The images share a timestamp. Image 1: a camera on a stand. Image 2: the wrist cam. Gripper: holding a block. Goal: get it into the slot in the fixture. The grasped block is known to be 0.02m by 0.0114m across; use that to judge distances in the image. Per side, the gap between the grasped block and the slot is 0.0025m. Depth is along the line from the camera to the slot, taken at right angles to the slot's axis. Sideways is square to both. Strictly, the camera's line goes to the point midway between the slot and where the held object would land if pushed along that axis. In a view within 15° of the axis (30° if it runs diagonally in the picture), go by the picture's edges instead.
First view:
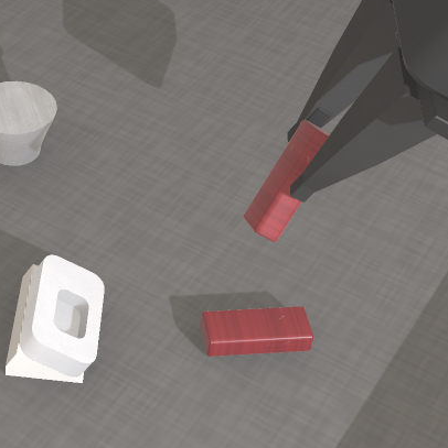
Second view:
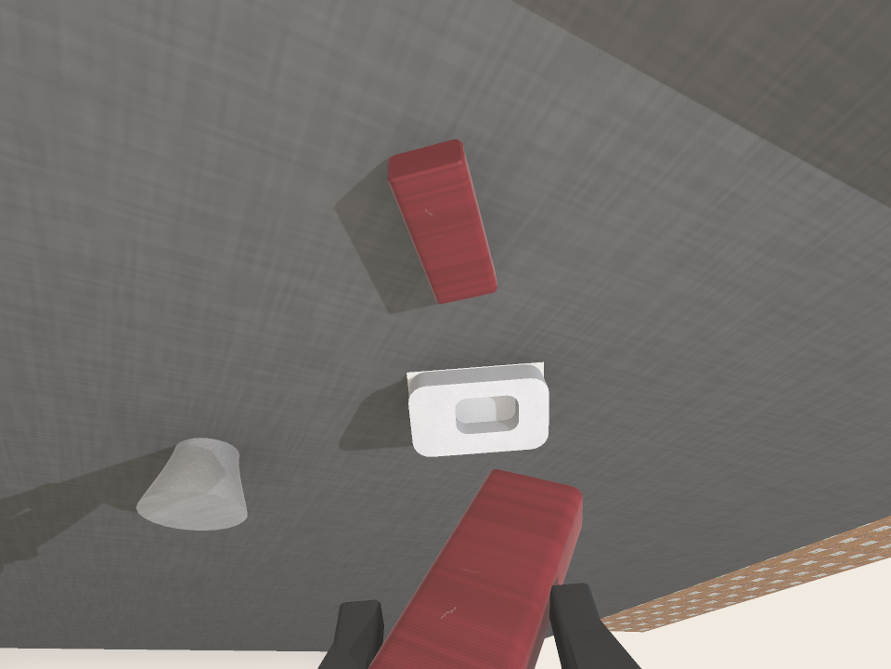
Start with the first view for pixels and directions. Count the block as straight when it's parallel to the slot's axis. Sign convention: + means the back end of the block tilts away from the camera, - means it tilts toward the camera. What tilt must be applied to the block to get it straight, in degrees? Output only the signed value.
-25

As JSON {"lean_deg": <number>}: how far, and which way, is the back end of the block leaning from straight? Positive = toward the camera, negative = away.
{"lean_deg": -25}

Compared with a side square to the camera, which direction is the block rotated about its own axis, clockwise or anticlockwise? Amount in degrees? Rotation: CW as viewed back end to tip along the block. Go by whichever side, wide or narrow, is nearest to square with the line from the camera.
anticlockwise, 25 degrees
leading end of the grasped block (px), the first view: (258, 229)
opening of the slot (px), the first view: (71, 313)
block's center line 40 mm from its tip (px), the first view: (310, 148)
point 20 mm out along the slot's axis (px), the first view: (93, 288)
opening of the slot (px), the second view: (487, 415)
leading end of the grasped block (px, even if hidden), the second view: (535, 497)
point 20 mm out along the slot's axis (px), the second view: (493, 444)
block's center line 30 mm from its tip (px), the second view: (481, 612)
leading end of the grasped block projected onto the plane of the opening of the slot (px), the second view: (487, 327)
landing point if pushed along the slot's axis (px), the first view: (142, 348)

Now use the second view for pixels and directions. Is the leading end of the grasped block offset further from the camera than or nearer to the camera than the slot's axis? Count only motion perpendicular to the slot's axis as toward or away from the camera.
nearer

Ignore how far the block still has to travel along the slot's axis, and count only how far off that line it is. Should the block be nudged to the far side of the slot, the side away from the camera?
Yes

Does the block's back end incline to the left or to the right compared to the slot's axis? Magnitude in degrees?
left, 27 degrees

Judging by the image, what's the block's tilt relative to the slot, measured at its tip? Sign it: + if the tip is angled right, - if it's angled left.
27°
